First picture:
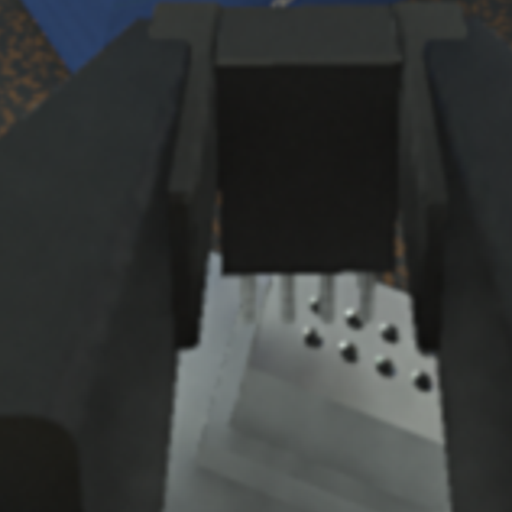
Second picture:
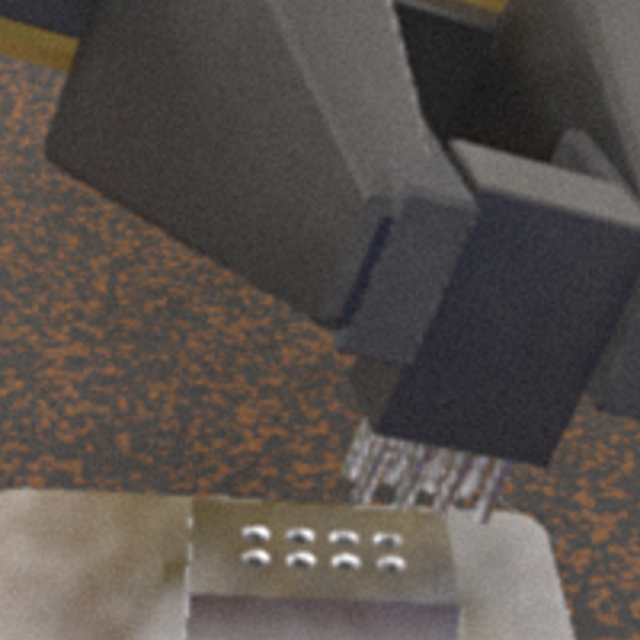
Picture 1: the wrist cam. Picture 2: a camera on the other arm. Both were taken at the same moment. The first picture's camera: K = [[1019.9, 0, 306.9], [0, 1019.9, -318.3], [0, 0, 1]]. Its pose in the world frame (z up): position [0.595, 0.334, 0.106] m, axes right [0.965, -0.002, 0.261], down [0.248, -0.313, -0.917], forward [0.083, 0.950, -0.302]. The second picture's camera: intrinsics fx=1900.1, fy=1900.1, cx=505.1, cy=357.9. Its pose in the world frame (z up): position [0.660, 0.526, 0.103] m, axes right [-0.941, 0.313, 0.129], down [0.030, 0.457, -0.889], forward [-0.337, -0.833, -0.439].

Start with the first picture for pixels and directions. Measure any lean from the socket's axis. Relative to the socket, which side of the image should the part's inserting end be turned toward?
Left
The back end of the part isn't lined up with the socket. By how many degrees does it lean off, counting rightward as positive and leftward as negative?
-15°
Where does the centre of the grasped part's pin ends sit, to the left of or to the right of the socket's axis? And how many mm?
left, 6.5 mm
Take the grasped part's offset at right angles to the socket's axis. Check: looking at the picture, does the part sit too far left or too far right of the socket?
Too far left
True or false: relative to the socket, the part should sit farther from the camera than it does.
True
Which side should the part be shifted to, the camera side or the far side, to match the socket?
The far side, 2.9 mm.
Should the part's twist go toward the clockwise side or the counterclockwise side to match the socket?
clockwise
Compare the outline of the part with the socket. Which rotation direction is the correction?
Clockwise
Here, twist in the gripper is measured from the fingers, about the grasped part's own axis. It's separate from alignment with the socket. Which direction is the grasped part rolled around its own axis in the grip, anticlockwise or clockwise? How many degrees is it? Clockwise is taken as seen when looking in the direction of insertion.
anticlockwise, 1 degree
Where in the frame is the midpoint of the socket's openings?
(370,343)
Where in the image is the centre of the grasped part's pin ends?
(307,301)
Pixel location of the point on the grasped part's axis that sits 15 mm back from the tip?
(307,161)
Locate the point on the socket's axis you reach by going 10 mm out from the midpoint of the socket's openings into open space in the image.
(401,263)
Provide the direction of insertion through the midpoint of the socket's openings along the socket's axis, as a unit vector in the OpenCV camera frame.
[-0.26, 0.92, 0.30]
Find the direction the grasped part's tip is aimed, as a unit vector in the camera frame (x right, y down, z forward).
[0.00, 0.97, 0.26]
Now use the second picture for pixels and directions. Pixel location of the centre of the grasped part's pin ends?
(414,496)
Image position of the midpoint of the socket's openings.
(323,549)
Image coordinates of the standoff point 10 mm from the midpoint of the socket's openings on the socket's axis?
(334,438)
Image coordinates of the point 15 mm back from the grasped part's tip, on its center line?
(487,335)
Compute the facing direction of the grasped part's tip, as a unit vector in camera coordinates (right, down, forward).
[-0.39, 0.84, 0.38]
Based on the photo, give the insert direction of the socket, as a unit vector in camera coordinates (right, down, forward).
[-0.13, 0.89, 0.44]
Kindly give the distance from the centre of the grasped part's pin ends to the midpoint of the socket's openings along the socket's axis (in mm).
4.1 mm
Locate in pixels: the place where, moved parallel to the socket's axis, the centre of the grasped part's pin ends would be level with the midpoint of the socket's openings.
(408,540)
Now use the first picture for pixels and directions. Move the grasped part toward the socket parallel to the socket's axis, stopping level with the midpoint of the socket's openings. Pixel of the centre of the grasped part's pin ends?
(295,333)
